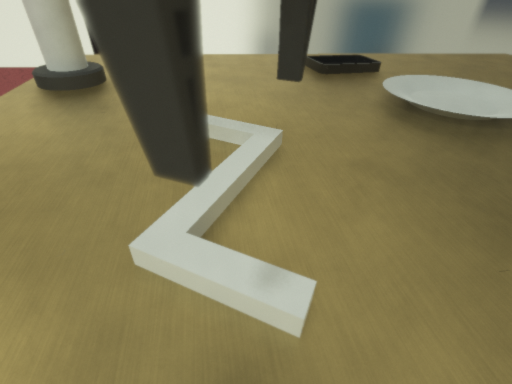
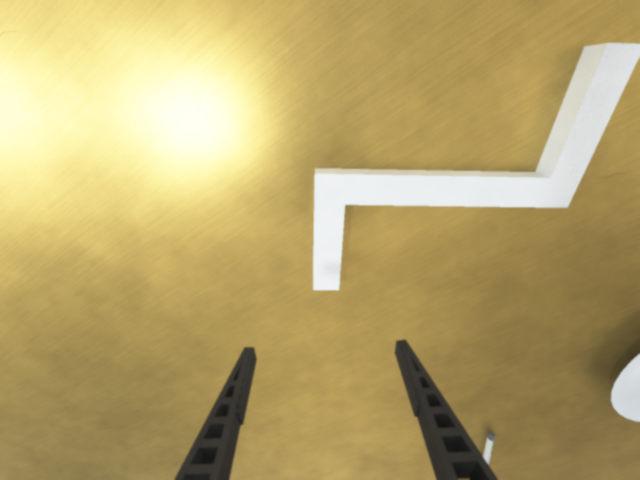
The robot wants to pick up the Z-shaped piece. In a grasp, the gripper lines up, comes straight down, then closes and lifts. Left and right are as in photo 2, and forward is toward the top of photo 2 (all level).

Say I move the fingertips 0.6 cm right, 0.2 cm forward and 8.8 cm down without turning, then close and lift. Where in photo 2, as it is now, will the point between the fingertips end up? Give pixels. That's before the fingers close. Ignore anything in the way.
(329, 252)

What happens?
It's held firmly, and lifts cleanly.

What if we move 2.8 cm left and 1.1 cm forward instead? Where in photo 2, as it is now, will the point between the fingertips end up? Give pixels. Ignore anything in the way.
(265, 334)

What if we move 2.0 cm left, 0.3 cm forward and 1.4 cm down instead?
(286, 323)

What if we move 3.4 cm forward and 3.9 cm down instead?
(323, 247)

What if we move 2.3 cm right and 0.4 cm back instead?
(372, 354)

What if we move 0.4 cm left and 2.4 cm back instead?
(316, 381)

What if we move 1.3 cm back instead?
(325, 367)
